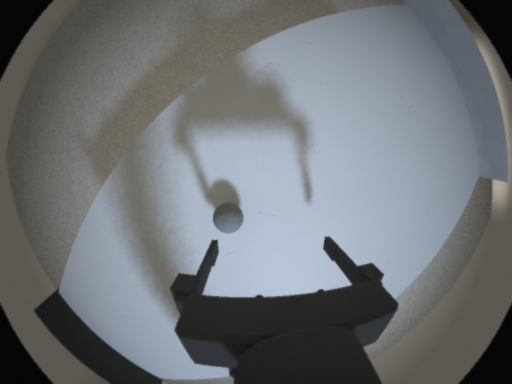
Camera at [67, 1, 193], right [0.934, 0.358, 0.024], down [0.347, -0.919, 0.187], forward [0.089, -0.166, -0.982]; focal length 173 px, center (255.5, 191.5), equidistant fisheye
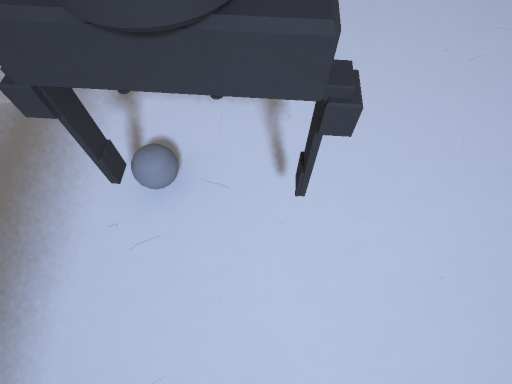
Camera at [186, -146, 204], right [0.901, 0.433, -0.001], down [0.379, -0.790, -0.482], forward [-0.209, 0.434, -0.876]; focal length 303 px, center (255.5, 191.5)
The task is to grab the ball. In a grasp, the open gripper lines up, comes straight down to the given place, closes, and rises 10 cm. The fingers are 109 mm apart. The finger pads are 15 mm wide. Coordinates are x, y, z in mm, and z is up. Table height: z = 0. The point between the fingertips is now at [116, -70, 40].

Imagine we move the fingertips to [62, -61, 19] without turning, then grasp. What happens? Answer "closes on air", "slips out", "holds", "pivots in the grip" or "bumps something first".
holds

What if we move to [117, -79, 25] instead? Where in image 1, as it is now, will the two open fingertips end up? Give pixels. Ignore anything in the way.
[219, 246] and [315, 244]

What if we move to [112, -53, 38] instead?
[219, 229] and [326, 226]

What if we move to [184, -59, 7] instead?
[280, 243] and [356, 236]

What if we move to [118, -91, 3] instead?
[220, 247] and [307, 244]
